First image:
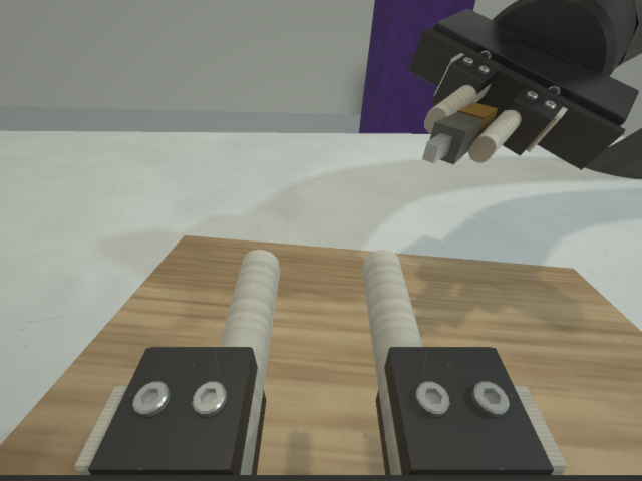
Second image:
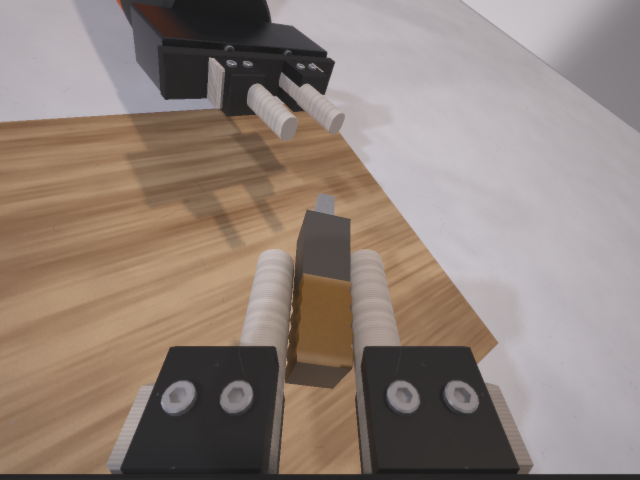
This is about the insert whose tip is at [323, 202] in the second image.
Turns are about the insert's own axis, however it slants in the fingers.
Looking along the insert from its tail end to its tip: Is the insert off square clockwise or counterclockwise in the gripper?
clockwise
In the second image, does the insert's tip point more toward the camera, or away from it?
away
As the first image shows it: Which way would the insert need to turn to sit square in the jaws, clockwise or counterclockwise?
clockwise
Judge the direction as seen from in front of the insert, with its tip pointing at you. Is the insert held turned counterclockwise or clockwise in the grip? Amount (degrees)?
14.6° counterclockwise
